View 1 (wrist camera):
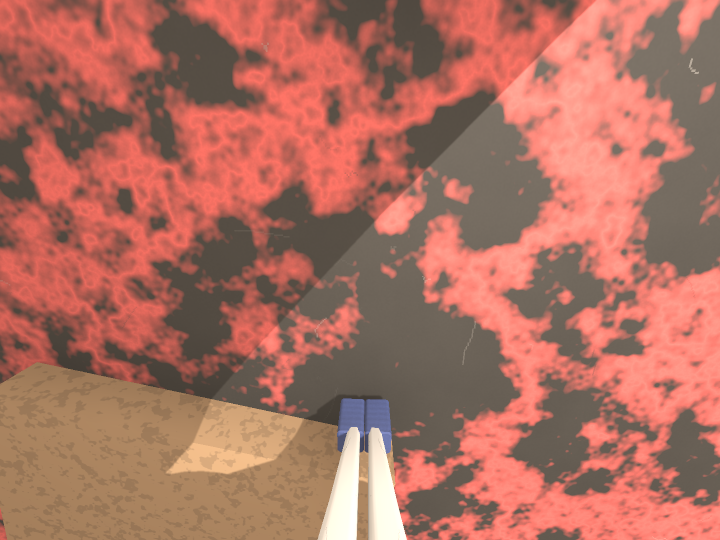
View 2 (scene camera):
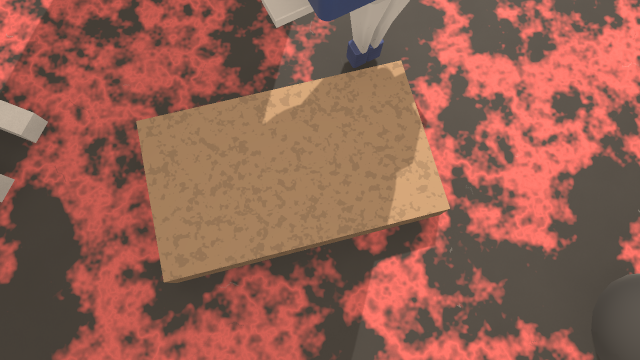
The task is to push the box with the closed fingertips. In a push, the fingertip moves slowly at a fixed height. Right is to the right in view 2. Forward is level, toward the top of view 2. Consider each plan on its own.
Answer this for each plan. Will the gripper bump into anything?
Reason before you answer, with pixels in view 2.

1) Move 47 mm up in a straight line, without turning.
Path of the gripper's tip: [363, 56] to [372, 11]
Height above the table: 4 mm to 52 mm
Nothing is in the way.
Answer: No

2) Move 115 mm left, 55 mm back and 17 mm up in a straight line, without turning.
Path of the gripper's tip: [363, 56] to [167, 125]
Height above the table: 4 mm to 21 mm
After 54 mm, a finger hits the box at [277, 96].
Answer: Yes

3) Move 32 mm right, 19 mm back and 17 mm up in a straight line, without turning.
Path of the gripper's tip: [363, 56] to [419, 70]
Height above the table: 4 mm to 21 mm
After 16 mm, a finger hits the box at [379, 65].
Answer: Yes
